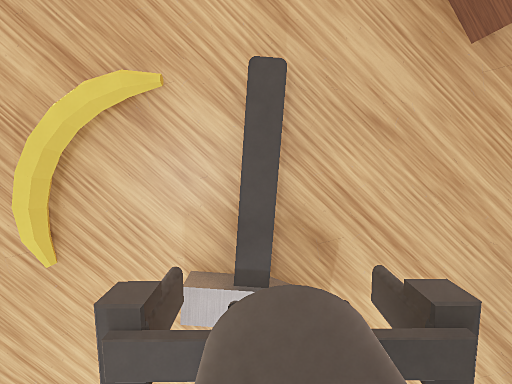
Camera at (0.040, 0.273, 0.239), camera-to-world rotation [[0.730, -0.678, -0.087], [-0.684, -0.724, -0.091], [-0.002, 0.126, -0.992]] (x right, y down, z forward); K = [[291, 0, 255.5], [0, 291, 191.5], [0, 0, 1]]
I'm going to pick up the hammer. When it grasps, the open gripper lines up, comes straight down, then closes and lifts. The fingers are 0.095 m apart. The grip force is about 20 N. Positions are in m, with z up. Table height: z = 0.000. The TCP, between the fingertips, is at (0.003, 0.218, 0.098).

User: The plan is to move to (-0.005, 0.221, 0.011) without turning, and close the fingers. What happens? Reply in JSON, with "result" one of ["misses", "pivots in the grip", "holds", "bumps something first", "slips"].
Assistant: {"result": "pivots in the grip"}

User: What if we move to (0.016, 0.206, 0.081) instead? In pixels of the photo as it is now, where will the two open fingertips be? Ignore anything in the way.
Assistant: (222, 272) and (389, 270)

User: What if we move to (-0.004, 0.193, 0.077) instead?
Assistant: (213, 306) and (374, 305)

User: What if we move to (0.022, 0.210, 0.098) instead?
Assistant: (220, 272) and (408, 270)

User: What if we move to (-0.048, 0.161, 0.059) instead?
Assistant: (203, 367) and (344, 366)

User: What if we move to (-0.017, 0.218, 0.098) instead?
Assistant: (156, 310) and (340, 308)

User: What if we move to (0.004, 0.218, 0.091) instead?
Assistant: (188, 278) and (366, 277)

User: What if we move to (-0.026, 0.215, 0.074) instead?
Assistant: (162, 302) and (320, 301)

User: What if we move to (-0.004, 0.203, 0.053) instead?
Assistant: (208, 278) and (350, 277)
